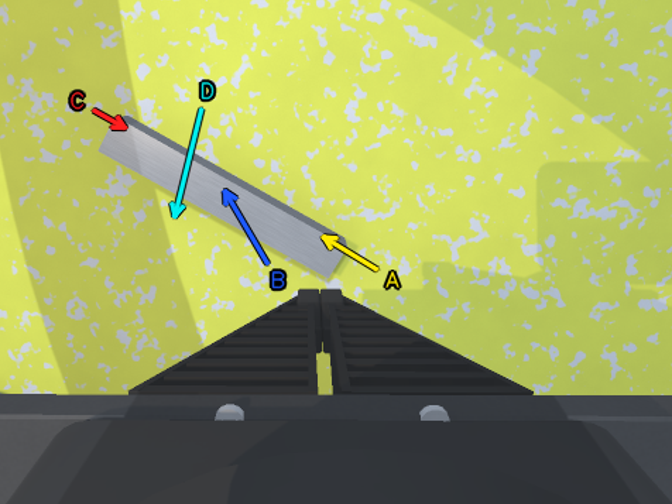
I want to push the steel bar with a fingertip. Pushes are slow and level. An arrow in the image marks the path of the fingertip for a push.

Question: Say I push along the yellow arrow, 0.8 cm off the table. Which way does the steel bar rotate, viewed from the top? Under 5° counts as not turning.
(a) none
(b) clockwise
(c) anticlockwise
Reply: a
